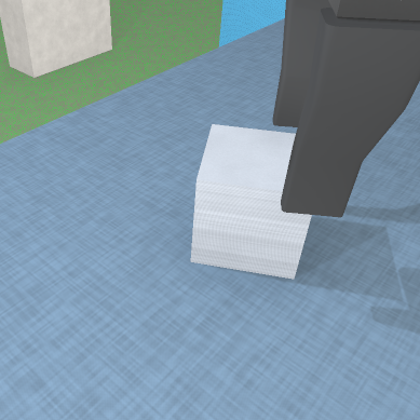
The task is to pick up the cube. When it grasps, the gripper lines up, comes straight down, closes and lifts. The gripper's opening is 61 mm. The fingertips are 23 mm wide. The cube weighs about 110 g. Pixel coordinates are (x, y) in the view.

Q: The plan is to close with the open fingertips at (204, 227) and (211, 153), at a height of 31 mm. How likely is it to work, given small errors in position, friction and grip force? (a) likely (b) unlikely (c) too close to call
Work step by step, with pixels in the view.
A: Way in: clear.
The fingers overlap it by 18 mm from their tips.
Width at the pads: 50 mm
Once gripped, the pads press on it head-on.
Weight: about 110 g
Center of mass: (251, 199), 21 mm horizontally from the middle of where it's gripped
The pads can hold that.
Answer: a
